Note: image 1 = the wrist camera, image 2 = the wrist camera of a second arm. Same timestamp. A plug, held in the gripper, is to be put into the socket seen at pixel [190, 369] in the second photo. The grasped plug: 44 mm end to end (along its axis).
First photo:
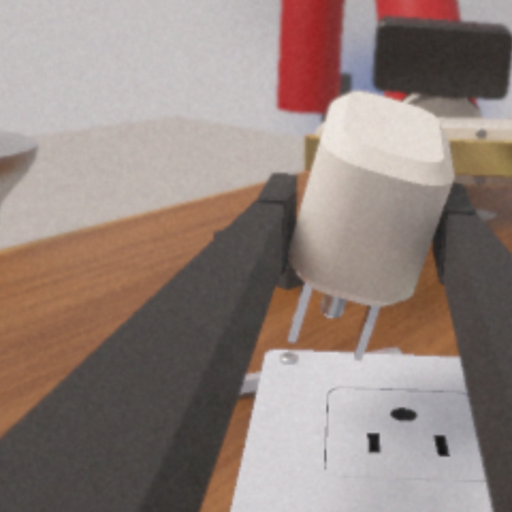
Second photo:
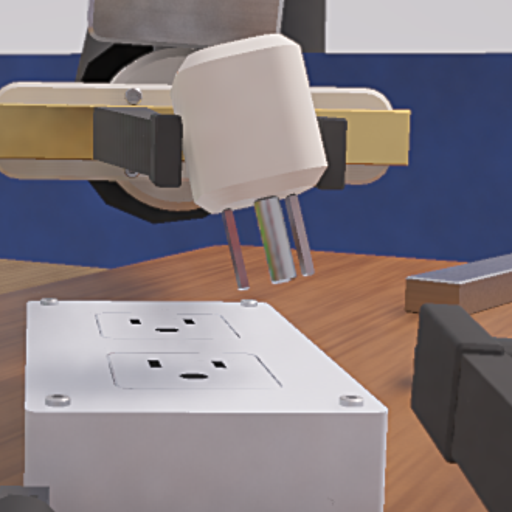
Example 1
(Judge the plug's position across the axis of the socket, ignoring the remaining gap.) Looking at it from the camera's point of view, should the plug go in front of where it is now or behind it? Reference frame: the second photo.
behind

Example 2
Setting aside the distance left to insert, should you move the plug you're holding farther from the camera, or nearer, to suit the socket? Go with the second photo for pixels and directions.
Farther

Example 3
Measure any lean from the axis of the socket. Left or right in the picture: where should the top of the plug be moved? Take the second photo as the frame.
Right

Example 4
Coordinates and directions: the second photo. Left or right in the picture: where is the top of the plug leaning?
Left

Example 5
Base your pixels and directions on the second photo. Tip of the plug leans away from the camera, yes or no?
No

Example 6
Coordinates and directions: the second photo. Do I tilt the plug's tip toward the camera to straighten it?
No.

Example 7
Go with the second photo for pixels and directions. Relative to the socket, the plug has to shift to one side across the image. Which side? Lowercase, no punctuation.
left

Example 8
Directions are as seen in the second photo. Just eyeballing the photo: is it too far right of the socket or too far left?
It's too far right.
